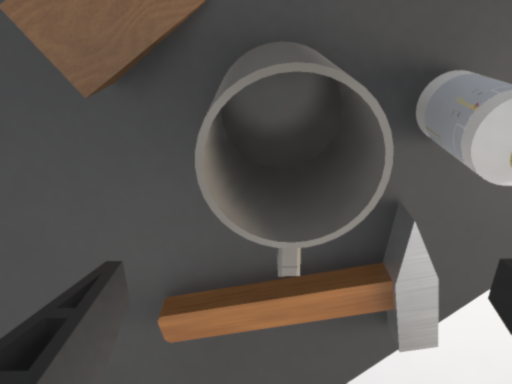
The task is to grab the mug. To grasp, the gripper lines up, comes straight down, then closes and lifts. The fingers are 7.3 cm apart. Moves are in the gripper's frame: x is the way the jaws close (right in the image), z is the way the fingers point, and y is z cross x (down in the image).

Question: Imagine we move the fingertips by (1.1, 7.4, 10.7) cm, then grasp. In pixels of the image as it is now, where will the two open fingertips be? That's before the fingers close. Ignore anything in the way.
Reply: (230, 265) and (368, 264)

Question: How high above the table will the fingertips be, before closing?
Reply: 9.4 cm

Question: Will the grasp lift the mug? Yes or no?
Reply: No
